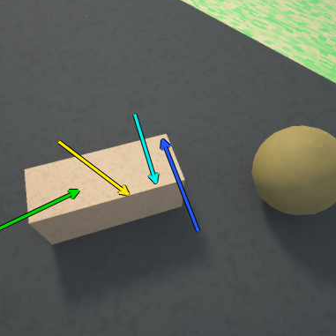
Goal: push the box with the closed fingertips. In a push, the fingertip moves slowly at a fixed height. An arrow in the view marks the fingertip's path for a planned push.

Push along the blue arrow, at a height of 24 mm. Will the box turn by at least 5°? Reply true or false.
true
